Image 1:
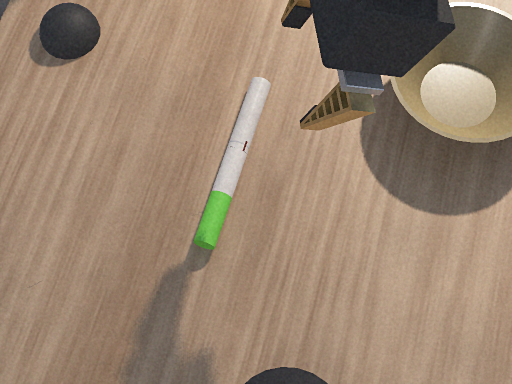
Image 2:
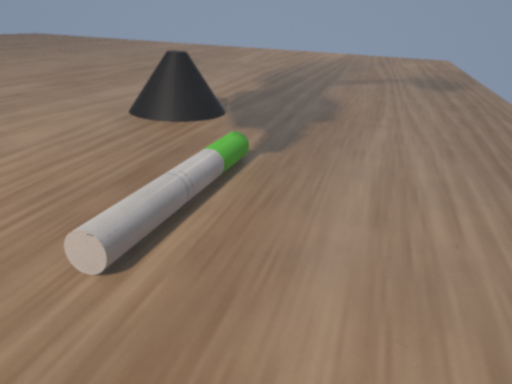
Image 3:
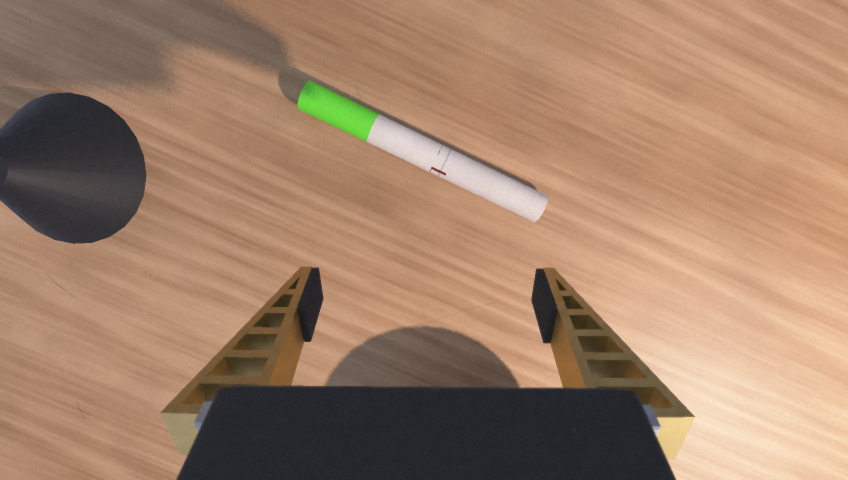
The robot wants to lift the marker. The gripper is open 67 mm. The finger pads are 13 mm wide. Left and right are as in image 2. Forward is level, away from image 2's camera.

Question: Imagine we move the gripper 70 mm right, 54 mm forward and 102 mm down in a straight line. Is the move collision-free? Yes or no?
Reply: Yes
